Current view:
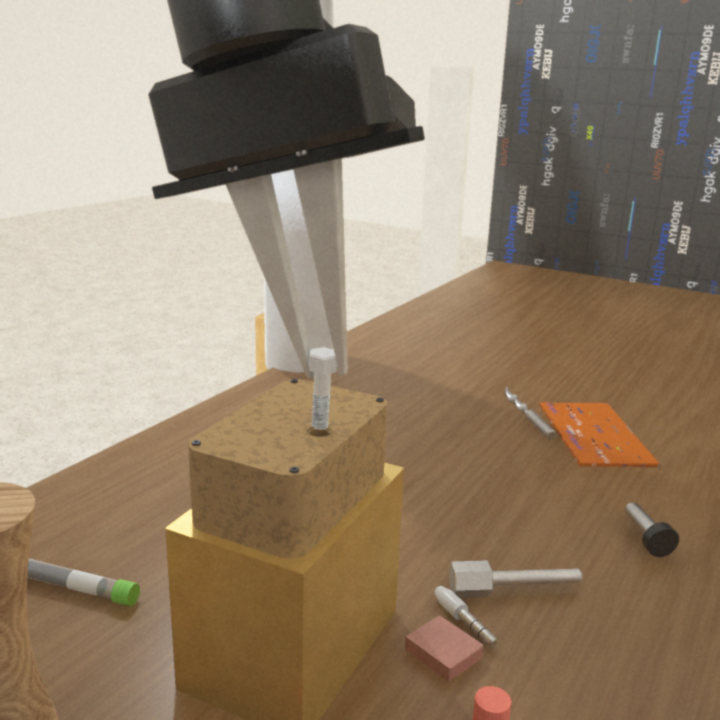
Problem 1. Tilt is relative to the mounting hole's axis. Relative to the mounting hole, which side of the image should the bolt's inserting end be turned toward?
Right
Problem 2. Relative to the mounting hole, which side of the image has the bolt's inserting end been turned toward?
Left
